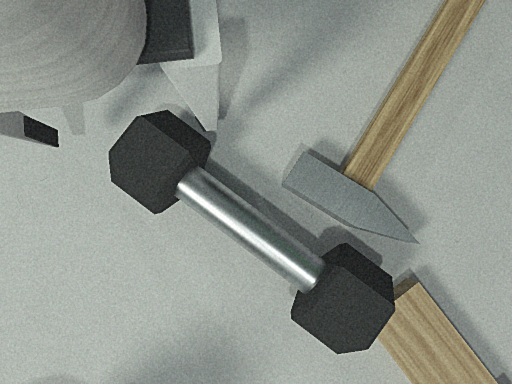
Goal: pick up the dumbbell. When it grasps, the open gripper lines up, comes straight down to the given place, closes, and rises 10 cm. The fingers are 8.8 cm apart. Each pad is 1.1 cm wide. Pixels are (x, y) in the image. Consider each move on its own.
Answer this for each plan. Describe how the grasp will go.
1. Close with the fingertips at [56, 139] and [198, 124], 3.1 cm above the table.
It slips out as the fingers close.
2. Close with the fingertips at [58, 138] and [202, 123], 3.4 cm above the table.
It slips out as the fingers close.
